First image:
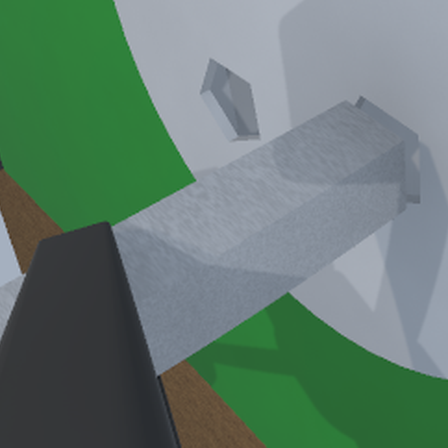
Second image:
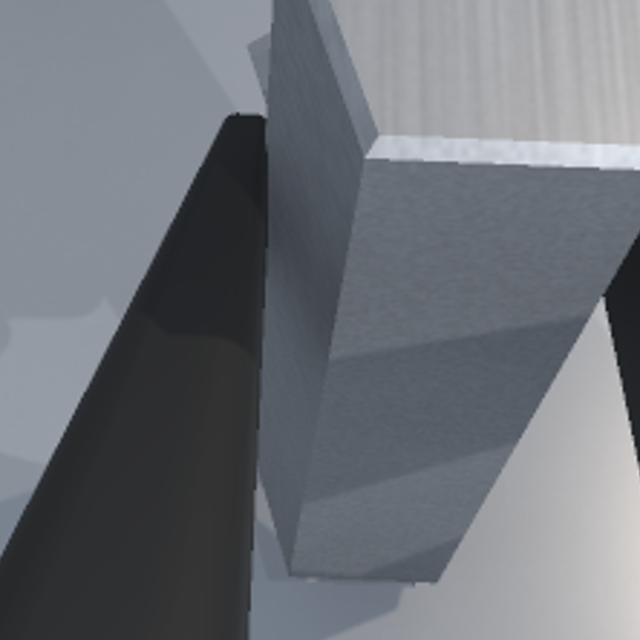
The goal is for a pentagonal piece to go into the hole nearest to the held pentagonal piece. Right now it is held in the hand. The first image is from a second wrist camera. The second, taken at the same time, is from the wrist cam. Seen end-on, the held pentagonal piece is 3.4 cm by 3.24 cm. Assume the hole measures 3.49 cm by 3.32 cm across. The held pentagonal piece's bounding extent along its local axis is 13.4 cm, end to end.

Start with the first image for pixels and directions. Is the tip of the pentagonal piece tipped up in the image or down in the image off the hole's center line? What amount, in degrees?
0°
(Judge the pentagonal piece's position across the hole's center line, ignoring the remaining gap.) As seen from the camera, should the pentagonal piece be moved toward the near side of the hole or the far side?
far
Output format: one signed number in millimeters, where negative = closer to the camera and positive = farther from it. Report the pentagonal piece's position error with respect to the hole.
-2.8
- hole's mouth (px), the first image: [379, 155]
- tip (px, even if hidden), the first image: [368, 158]
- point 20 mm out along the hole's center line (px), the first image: [335, 183]
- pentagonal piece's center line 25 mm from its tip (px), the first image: [308, 195]
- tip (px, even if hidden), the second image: [362, 481]
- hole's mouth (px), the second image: [342, 482]
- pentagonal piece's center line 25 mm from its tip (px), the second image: [377, 430]
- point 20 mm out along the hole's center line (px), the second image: [352, 444]
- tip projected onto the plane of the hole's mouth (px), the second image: [358, 493]
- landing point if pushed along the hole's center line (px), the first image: [383, 148]
